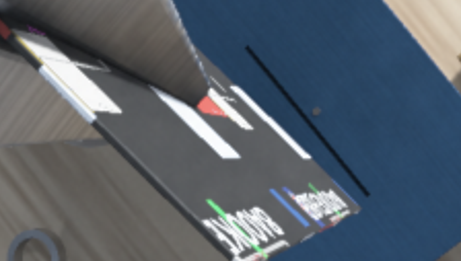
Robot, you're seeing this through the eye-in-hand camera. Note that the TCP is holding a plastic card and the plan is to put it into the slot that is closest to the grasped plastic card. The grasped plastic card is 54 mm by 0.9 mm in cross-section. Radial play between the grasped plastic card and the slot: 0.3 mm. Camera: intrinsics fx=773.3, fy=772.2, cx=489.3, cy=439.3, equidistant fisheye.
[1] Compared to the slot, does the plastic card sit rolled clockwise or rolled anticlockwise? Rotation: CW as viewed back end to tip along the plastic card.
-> Anticlockwise

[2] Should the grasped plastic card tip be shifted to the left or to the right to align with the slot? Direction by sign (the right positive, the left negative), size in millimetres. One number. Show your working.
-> Tip at [264, 116], slot at [306, 119]
Gap along the axis ≈ 58.5 mm
Pushed straight in, it lands at [314, 128]
Its miss has a component of 8.2 px to the right
Scale that way ≈ 3.66 px/mm
Offset = 8.2 / 3.66 = 2.2 mm
=> -2.2

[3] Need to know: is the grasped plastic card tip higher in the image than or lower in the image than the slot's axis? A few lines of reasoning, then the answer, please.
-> Tip at [264, 116], slot at [306, 119]
Gap along the axis ≈ 58.5 mm
Pushed straight in, it lands at [314, 128]
Its miss has a component of 9.1 px toward the bottom of the picture
Scale that way ≈ 3.63 px/mm
Offset = 9.1 / 3.63 = 2.5 mm
=> Lower

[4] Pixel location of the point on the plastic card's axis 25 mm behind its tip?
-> [229, 108]

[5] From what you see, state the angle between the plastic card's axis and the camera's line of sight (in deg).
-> 14 deg

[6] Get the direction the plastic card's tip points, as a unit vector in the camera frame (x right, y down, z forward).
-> [-0.04, -0.35, 0.94]

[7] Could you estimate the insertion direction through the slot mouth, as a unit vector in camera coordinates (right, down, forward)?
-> [-0.05, -0.35, 0.94]

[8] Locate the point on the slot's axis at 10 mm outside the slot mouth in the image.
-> [299, 117]

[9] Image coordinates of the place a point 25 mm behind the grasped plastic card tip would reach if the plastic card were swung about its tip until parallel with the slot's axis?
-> [230, 108]

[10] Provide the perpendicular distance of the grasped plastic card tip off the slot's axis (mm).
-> 3.4 mm
